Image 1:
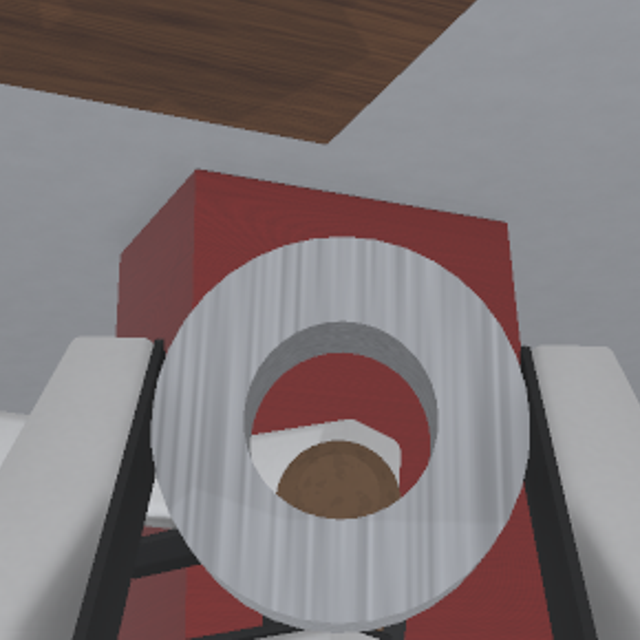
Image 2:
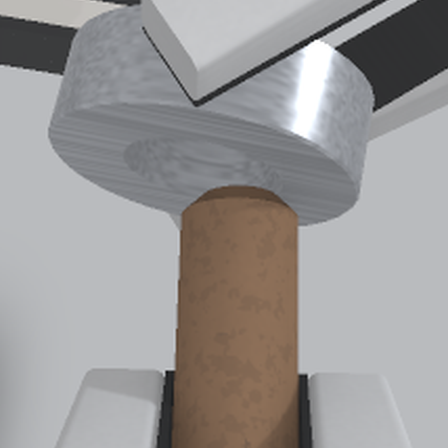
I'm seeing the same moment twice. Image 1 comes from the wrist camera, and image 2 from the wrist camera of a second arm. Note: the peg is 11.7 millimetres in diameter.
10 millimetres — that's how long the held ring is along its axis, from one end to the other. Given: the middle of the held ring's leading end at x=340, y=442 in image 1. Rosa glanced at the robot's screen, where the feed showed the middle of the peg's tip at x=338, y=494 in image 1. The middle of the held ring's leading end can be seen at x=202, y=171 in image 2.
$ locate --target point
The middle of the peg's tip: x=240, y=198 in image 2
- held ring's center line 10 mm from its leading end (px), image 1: x=341, y=417
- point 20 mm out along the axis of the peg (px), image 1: x=341, y=408
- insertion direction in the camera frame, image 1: [-0.03, 0.61, 0.79]
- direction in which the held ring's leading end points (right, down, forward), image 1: [-0.02, 0.48, 0.88]
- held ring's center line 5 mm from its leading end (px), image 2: x=212, y=126
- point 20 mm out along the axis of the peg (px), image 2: x=244, y=21
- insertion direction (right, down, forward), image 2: [-0.01, 0.90, -0.43]
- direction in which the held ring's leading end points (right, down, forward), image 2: [-0.18, 0.89, -0.43]
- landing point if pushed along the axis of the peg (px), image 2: x=201, y=197
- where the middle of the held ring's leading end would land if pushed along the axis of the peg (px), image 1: x=340, y=453
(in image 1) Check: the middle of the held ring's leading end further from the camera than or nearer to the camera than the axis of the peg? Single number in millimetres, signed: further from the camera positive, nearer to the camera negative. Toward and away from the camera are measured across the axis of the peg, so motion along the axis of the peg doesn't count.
+3.9
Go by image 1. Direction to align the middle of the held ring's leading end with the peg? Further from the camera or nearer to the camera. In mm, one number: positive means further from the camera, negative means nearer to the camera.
-3.9
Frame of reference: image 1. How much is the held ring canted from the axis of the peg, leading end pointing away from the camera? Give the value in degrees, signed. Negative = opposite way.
+9.6
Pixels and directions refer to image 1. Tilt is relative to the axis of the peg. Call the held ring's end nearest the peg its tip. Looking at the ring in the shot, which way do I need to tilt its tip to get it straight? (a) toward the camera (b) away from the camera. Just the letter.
a
